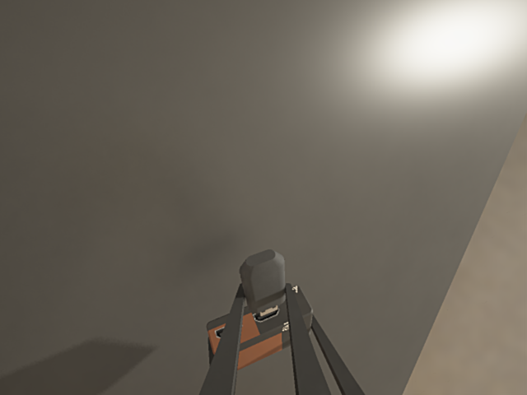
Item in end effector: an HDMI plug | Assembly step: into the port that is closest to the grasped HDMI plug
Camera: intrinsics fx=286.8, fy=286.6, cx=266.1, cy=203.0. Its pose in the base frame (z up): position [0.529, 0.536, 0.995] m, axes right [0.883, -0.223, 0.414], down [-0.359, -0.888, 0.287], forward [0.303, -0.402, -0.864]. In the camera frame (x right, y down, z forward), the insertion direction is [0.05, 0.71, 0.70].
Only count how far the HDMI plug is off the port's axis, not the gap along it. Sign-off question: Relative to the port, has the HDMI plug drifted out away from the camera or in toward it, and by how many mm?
In toward the camera, 3 mm
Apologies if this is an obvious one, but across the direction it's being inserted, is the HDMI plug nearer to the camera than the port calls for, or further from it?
nearer
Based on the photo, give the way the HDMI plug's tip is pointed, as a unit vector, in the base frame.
[0.02, -0.92, -0.38]
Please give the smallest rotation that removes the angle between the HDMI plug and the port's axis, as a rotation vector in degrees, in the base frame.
[0, 0, -1]
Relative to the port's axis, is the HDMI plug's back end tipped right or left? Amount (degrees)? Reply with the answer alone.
Left, 1°
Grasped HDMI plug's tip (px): (267, 309)
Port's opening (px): (266, 314)
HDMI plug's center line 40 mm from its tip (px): (262, 270)
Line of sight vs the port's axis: 25°
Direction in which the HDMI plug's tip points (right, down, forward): [0.06, 0.70, 0.71]
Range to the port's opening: 18.0 cm
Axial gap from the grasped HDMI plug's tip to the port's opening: 11 mm
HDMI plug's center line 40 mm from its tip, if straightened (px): (263, 269)
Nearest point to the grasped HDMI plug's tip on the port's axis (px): (265, 305)
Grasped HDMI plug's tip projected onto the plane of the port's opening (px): (268, 318)
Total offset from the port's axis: 3 mm
